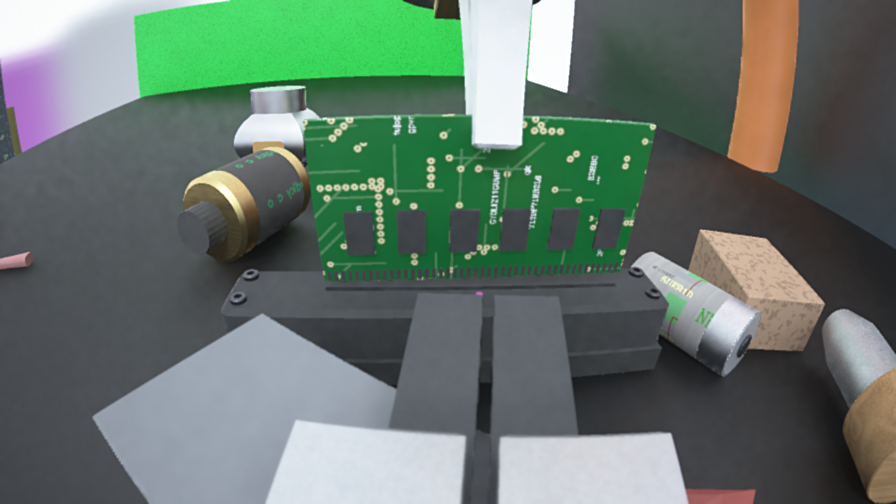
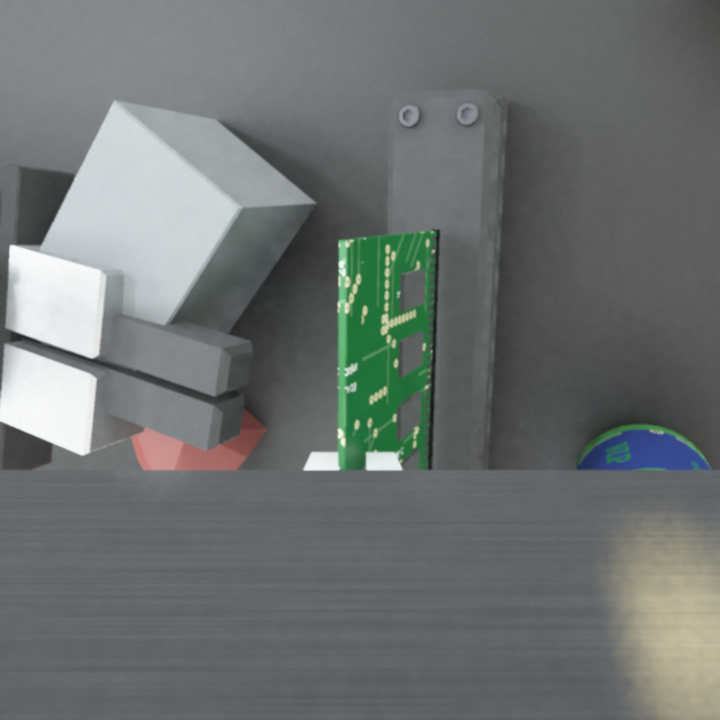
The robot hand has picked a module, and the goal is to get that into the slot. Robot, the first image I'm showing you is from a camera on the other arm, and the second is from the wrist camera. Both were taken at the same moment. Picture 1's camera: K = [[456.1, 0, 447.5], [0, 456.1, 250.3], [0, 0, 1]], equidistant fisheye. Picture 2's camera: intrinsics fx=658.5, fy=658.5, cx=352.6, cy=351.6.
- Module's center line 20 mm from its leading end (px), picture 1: (483, 217)
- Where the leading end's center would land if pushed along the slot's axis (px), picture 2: (430, 410)
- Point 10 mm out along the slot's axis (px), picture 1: (480, 258)
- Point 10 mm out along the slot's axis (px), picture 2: (421, 423)

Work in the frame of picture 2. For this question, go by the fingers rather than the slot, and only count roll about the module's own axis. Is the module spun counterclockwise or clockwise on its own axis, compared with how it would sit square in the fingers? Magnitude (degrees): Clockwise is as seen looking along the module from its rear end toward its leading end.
1° clockwise

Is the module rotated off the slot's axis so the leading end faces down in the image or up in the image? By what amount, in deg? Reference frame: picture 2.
1° down
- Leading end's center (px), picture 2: (426, 415)
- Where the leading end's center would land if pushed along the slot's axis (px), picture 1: (477, 288)

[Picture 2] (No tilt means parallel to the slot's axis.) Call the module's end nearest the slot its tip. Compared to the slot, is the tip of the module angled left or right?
Right.

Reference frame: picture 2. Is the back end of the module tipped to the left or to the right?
left
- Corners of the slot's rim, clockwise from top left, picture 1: (332, 287), (609, 283), (611, 286), (331, 290)
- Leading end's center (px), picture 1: (478, 276)
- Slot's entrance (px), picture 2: (430, 410)
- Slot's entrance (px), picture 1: (477, 288)
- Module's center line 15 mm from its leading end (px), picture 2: (405, 433)
